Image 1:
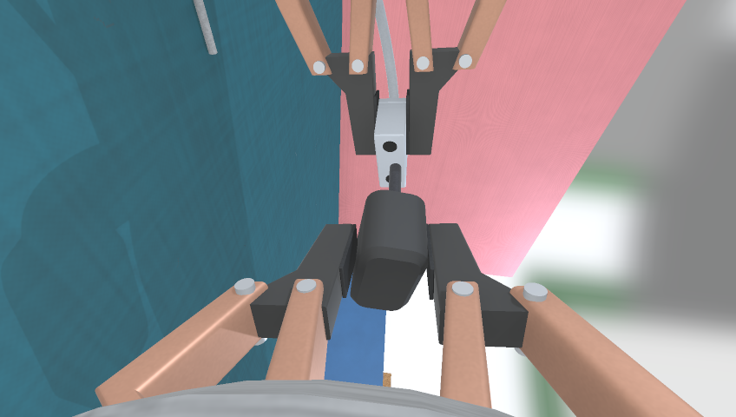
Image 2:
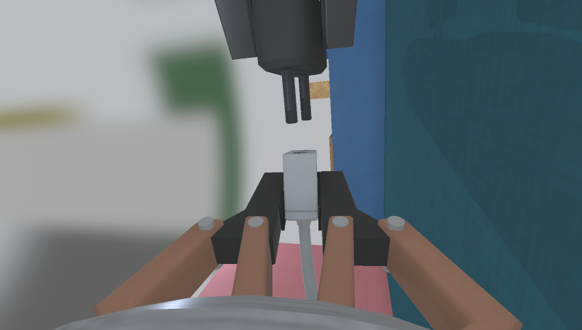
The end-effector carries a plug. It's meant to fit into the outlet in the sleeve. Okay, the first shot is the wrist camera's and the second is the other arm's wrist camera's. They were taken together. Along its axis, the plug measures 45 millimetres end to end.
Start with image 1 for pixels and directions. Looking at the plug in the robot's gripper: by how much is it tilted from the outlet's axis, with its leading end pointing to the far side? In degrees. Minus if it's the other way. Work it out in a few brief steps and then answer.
Leading end at x=390, y=185
30 mm back along its center line: x=387, y=246
If it were straight, that would be at x=384, y=252
The difference has a component of 5.0 px to the near side
At about 1.47 px/mm, that's 5.0 / 1.47 = 3.4 mm
Its tail end leans asin(3.4 / 30) = 7° that way, so its leading end points to the far side
Final answer: 7
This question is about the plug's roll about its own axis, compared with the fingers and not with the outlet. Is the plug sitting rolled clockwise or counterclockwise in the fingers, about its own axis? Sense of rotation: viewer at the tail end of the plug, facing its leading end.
clockwise
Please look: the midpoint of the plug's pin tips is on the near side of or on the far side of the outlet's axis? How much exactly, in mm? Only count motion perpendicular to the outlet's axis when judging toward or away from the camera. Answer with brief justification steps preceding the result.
Image 1: leading end at x=390, y=185, outlet at x=391, y=163
Image 2: leading end at x=299, y=121, outlet at x=301, y=151
Let g be the gap along the axis, d the offset away from image 1's camera, and s the offset to the right in image 1
s ≈ 0.4 mm
In image 1 it looks 8.3 mm out along the axis: 0.72 g + 0.7 d = 8.3
In image 2 it looks 11.9 mm out along the axis: 1.0 g + 0.04 d + 0.01 s = 11.9
Solving: g = 11.9 mm, d = -0.4 mm
Final answer: near side, 0.4 mm
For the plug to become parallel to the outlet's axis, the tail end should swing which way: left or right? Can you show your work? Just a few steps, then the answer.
Leading end at x=390, y=185
30 mm back along its center line: x=387, y=246
If it were straight, that would be at x=384, y=252
The difference has a component of 2.6 px right
At about 2.98 px/mm, that's 2.6 / 2.98 = 0.9 mm
Its tail end leans asin(0.9 / 30) = 2° that way, so its leading end points left
Final answer: left
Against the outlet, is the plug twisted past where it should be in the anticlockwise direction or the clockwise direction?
clockwise
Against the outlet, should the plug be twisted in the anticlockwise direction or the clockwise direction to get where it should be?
anticlockwise
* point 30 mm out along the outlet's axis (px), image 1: x=385, y=223
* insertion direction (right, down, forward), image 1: [0.11, -0.80, 0.59]
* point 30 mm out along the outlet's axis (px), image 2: x=299, y=75
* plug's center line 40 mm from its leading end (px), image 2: x=291, y=11
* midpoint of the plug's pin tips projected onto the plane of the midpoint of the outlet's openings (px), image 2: x=300, y=151
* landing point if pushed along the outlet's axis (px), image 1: x=392, y=163
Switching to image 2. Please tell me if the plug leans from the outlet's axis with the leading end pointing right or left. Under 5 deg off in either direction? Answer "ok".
ok
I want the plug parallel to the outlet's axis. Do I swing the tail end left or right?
right
